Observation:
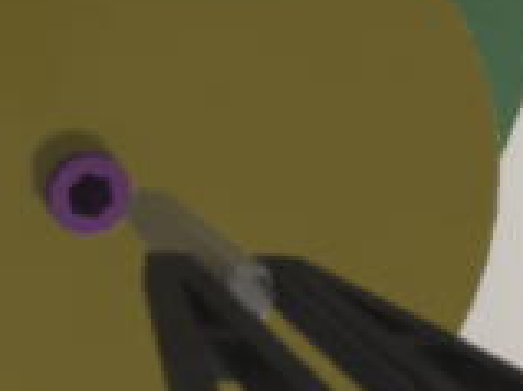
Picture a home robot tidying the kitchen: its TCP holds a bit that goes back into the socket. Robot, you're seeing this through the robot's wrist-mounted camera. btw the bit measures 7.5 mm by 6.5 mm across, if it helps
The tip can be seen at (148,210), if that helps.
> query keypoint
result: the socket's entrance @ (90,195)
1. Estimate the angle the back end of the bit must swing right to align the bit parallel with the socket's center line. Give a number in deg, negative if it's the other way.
1

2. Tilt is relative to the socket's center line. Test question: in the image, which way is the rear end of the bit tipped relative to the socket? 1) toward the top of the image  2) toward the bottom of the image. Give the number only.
1

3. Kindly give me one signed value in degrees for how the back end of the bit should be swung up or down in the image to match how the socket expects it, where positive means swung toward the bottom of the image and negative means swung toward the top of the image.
+3°

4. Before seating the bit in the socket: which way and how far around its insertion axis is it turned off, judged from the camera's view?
counterclockwise 13°

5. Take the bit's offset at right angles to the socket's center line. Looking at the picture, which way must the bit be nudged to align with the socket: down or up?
Down

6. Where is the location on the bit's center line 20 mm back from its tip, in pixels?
(193,249)

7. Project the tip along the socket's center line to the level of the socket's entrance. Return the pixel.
(91,154)

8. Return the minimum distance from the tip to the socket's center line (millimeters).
7
